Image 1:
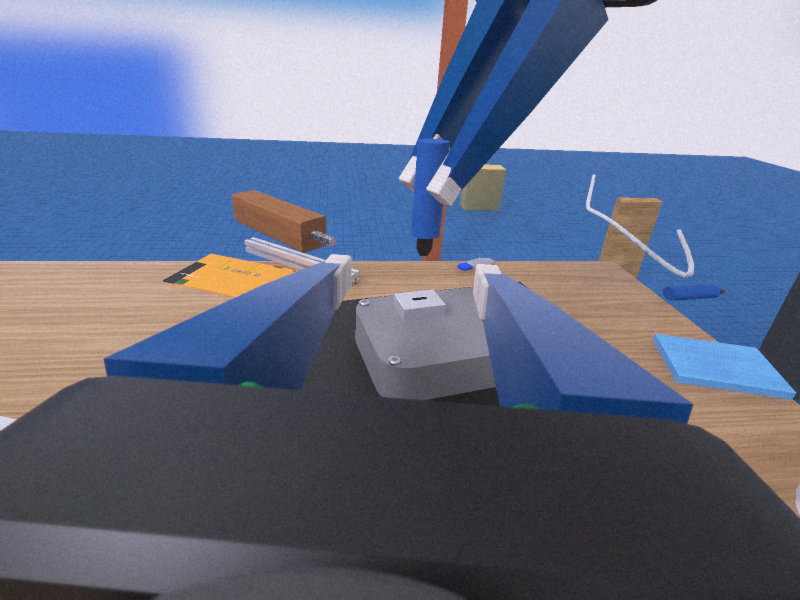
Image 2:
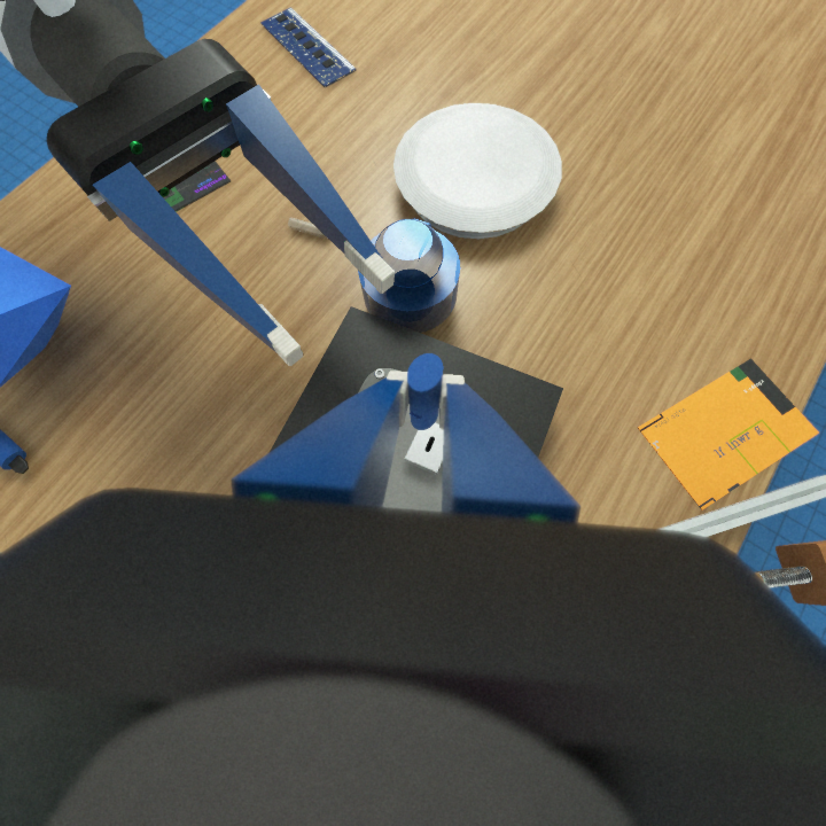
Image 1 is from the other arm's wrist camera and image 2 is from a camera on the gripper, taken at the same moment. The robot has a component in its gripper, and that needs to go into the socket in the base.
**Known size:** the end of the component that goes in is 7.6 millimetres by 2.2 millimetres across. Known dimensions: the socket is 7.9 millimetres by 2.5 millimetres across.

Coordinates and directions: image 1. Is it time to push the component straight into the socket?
Not yet. Turn the component 4.3° counterclockwise, as seen from its back end. Shift the component 3.7 mm farther from the camera. Then guide it straight in.
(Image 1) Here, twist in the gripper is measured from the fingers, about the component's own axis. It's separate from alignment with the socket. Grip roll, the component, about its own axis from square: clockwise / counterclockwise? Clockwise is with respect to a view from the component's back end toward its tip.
clockwise
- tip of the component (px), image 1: [423, 255]
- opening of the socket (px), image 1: [419, 298]
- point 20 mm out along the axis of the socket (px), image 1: [422, 261]
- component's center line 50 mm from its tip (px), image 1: [433, 142]
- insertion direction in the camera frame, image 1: [-0.06, 0.87, 0.48]
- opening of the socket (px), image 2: [429, 444]
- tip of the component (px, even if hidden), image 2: [424, 422]
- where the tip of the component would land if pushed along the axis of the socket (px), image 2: [424, 438]
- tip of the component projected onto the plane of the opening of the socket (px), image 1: [419, 302]
